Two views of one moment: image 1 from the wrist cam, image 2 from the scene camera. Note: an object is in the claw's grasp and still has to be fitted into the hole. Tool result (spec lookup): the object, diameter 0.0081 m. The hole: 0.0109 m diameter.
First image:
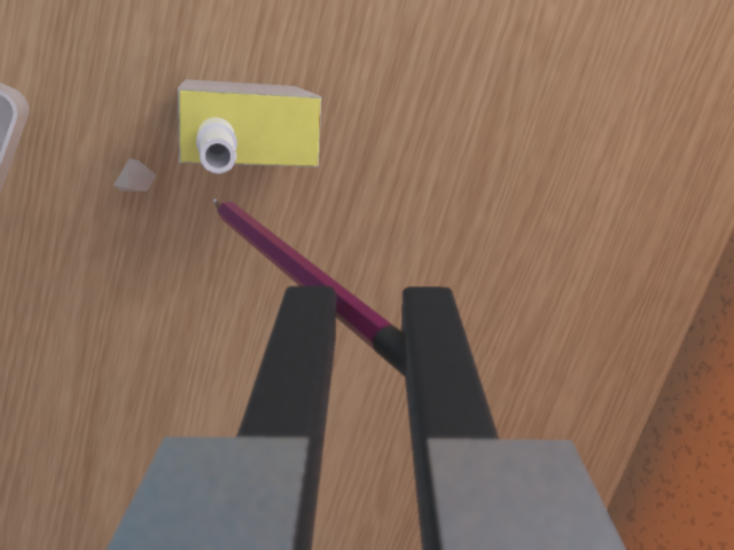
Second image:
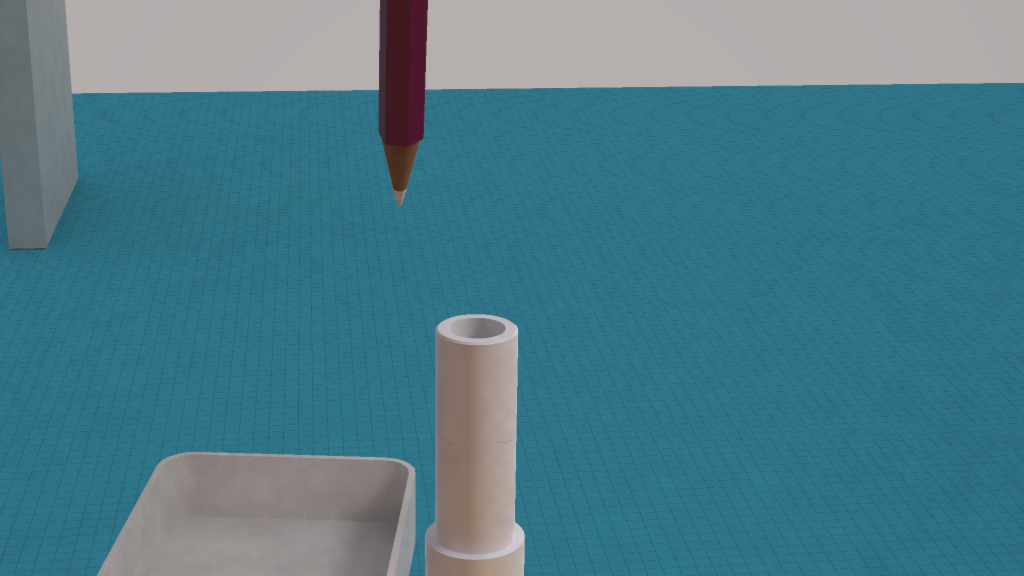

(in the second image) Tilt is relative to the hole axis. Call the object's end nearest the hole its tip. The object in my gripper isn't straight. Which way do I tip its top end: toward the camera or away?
Away from the camera.
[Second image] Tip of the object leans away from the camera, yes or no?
Yes
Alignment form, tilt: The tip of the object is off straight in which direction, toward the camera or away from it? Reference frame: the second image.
The tip is off straight by 19° away from the camera.
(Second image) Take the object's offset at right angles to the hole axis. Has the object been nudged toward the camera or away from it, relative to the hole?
Toward it
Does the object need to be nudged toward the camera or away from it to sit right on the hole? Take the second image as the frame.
Away from it
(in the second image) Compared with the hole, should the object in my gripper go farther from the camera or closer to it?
It should go farther from the camera.
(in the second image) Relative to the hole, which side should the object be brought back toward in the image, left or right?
Right
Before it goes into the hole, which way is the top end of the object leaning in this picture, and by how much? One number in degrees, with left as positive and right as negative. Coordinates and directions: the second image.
-2°
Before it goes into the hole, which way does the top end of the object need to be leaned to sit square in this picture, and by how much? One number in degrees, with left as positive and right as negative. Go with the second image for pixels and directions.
2°
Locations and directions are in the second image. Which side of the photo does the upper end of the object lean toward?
The right.
